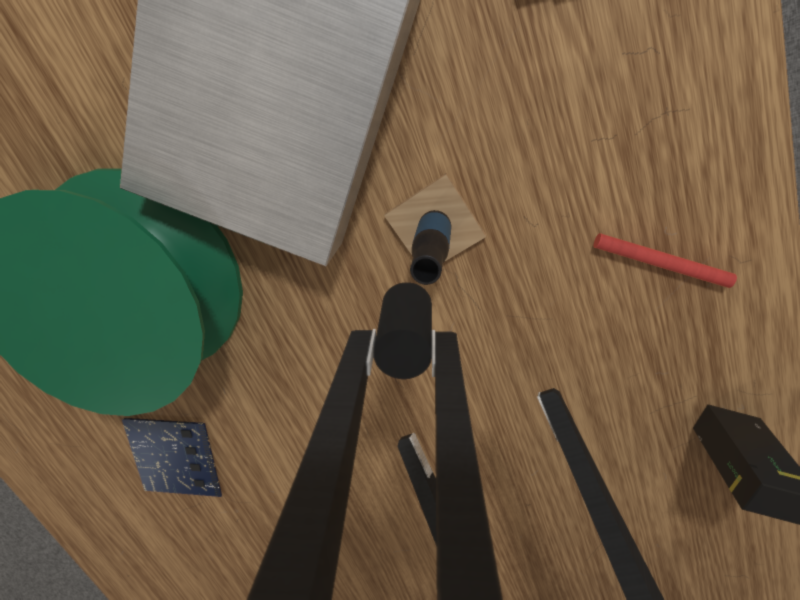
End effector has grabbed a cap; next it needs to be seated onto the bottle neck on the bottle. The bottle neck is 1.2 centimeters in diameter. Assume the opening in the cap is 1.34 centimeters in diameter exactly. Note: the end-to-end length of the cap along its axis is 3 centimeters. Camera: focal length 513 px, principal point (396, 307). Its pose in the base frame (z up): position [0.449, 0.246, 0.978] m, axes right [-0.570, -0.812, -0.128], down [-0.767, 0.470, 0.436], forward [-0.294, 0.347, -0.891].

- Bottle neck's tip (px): (425, 270)
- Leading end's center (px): (407, 304)
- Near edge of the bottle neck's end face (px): (429, 256)
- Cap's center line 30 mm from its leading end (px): (402, 354)
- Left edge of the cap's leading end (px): (382, 299)
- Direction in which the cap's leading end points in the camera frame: [0.06, -0.47, 0.88]
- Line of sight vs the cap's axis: 28 degrees
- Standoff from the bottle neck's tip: 30.1 mm
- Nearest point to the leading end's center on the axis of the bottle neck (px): (418, 304)
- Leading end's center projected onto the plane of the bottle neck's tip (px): (415, 270)
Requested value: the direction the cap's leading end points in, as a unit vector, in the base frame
[0.06, 0.04, -1.00]
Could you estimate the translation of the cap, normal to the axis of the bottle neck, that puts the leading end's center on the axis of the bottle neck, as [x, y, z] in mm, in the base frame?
[-2.2, -3.1, 0.0]
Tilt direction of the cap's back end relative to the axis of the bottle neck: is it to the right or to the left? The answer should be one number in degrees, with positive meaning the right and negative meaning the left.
4
